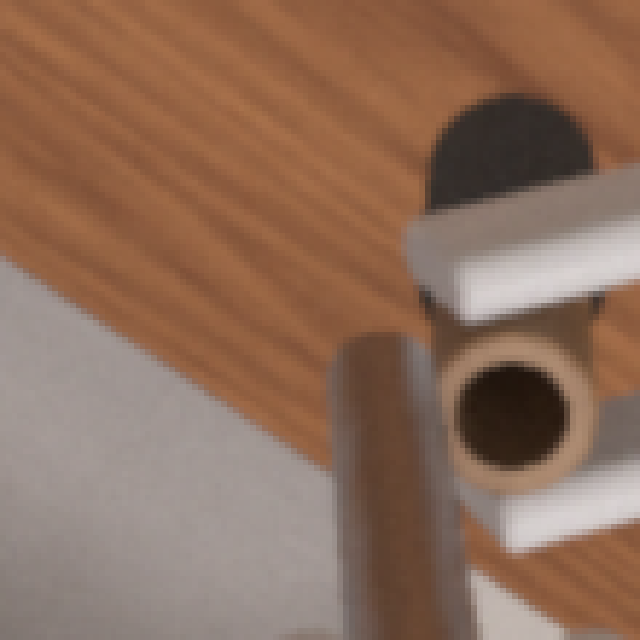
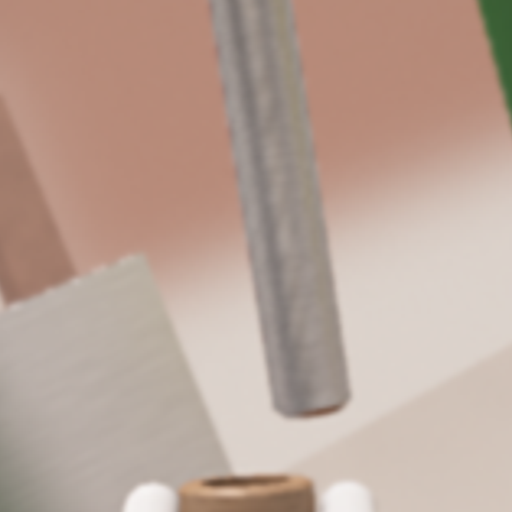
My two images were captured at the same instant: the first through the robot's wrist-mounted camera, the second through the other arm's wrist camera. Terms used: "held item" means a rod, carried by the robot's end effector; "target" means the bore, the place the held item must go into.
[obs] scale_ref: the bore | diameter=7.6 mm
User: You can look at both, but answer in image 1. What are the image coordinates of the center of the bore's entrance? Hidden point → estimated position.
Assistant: (511, 416)

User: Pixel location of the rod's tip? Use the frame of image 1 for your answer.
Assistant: (381, 375)

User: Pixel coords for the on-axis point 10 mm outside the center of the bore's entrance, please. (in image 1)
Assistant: (511, 475)

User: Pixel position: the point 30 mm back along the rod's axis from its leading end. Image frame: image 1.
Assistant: (410, 617)

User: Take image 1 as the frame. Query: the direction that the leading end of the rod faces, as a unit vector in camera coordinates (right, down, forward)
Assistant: [-0.07, -0.40, 0.92]

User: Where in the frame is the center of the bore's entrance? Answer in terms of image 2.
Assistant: (246, 481)

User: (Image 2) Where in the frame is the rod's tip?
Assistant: (313, 413)

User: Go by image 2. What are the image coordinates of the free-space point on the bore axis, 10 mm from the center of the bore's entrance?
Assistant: (240, 359)

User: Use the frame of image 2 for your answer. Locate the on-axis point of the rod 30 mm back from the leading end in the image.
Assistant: (260, 67)

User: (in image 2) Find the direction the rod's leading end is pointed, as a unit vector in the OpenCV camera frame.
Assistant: [0.15, 0.98, 0.09]

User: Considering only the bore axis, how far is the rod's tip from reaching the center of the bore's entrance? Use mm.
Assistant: 5 mm

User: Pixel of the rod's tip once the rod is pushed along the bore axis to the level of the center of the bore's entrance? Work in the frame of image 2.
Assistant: (316, 468)

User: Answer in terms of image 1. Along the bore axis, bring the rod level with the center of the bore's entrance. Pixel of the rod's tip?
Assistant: (384, 350)

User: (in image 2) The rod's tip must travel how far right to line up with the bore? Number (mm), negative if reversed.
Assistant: -6

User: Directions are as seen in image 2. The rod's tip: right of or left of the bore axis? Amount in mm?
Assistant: Right, 6 mm

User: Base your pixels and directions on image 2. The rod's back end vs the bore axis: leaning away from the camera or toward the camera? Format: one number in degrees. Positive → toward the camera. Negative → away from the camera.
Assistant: 4

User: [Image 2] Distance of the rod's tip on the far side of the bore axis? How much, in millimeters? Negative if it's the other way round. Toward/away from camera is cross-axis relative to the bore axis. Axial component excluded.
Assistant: 7

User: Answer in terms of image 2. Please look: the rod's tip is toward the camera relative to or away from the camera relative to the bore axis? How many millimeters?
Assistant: Away, 7 mm

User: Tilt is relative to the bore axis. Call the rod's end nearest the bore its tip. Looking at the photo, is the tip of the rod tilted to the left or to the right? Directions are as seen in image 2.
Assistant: To the right.

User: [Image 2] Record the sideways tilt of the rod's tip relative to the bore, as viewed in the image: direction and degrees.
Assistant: Right, 6°

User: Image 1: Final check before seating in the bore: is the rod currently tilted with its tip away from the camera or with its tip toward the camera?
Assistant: It is tilted with its tip 5° toward the camera.

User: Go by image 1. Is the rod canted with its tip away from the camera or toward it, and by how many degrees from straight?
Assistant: Tip toward the camera, 5°
